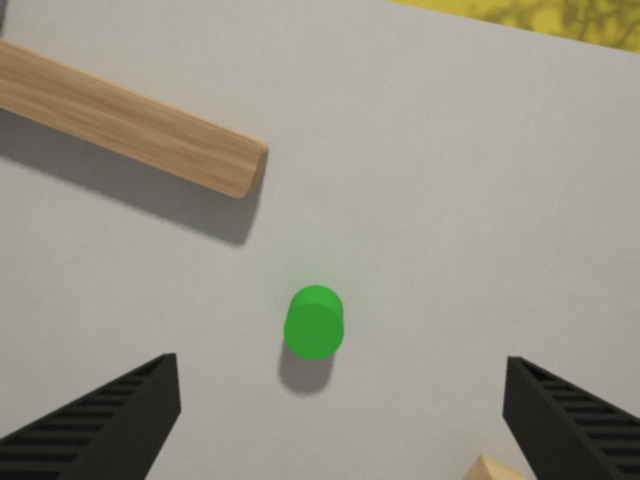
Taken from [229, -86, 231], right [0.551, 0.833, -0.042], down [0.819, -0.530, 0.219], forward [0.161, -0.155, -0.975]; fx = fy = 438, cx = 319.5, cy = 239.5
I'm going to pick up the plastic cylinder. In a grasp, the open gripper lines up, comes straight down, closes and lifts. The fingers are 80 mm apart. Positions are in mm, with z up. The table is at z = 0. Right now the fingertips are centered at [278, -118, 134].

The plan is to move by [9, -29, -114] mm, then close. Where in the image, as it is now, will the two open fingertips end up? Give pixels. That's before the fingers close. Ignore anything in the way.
[223, 304] and [378, 304]

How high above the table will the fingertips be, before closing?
19 mm

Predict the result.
It's held firmly, and lifts cleanly.
